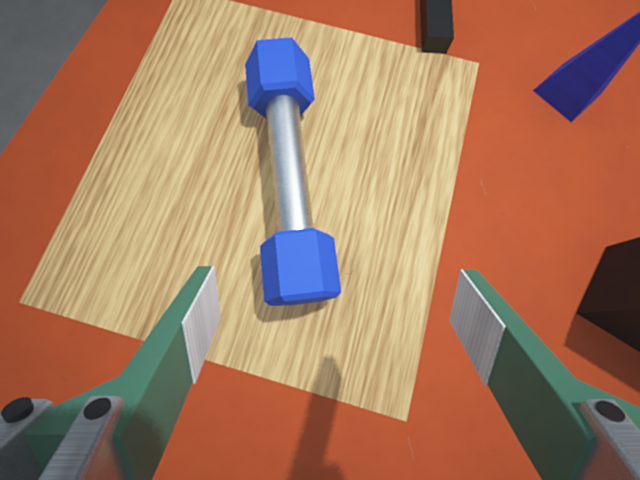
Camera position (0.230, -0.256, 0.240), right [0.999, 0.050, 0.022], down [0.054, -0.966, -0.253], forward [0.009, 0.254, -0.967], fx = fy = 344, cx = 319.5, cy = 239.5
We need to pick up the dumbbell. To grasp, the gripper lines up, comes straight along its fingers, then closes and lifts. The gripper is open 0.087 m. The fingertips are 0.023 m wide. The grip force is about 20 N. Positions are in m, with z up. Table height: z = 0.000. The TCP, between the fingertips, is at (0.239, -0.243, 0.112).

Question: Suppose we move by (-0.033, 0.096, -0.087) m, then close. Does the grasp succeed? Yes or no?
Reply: Yes

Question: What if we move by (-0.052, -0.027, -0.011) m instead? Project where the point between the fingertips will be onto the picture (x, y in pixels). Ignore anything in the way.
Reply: (193, 363)

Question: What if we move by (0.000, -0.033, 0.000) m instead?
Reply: (333, 391)

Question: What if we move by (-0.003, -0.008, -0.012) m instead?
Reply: (325, 317)

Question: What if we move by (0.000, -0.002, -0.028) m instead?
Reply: (332, 304)

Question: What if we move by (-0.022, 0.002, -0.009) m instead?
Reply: (280, 289)

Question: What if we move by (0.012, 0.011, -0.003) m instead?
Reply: (369, 268)

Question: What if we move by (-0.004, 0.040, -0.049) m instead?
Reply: (325, 228)

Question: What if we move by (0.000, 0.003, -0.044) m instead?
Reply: (330, 297)
